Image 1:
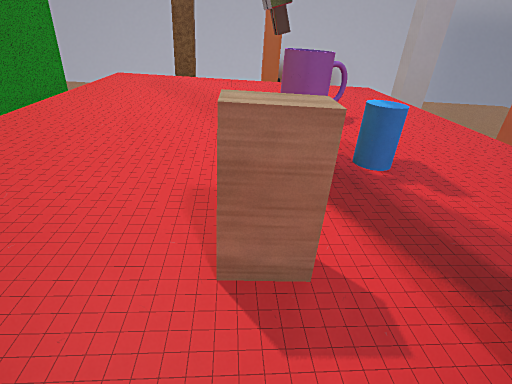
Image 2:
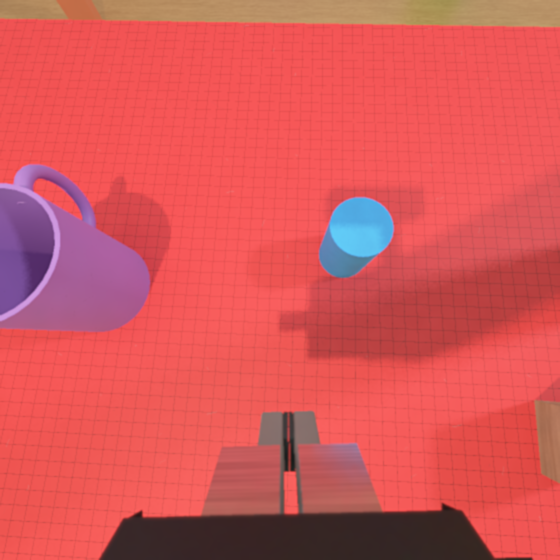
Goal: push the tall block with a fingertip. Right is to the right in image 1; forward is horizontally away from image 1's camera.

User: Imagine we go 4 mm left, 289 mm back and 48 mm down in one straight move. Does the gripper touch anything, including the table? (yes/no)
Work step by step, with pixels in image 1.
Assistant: Path of the gripper's tip: [282, 33] to [322, 200]
Height above the table: 132 mm to 83 mm
After 202 mm, a finger hits the tall block at [291, 93].
Answer: yes
